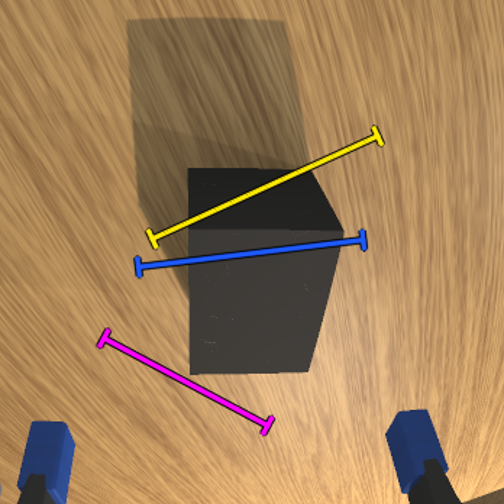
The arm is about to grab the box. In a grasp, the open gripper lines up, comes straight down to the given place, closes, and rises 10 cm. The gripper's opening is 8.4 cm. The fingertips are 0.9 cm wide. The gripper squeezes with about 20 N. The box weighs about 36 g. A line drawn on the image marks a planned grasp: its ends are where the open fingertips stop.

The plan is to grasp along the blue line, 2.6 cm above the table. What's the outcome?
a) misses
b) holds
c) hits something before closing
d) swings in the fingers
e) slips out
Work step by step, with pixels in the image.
Open fingertips: (138, 267) and (363, 239)
Way in: clear.
The fingers overlap it by 1.9 cm from their tips.
Width at the pads: 4.9 cm
Once gripped, the pads press on it about 10° from head-on.
Weight: about 36 g
Center of mass: (251, 272), 1.2 cm horizontally from the middle of where it's gripped
The pads can hold that.
Answer: b
